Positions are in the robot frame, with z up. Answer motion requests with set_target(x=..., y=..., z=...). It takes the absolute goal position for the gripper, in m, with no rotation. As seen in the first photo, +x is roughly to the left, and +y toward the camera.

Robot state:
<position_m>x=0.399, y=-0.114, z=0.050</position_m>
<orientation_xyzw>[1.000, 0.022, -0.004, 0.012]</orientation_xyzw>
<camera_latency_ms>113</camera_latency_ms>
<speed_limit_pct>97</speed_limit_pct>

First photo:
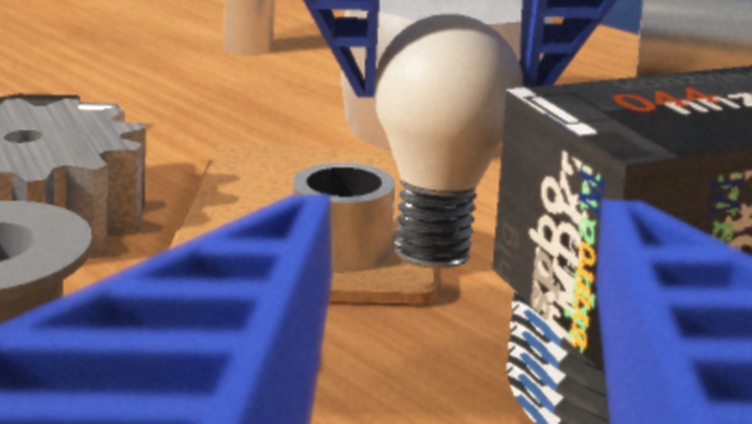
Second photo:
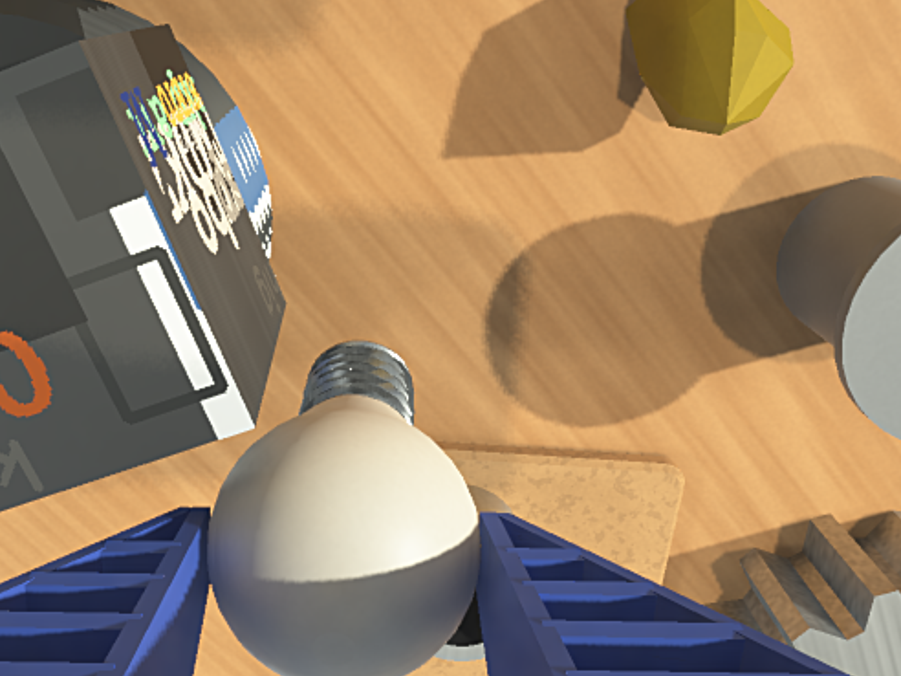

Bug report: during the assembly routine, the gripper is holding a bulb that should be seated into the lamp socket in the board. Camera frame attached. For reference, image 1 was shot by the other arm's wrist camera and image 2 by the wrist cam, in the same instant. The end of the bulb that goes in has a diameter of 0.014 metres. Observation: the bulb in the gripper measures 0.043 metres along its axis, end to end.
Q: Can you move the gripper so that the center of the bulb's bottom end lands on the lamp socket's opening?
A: set_target(x=0.416, y=-0.148, z=0.049)
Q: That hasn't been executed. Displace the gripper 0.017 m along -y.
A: set_target(x=0.399, y=-0.131, z=0.050)
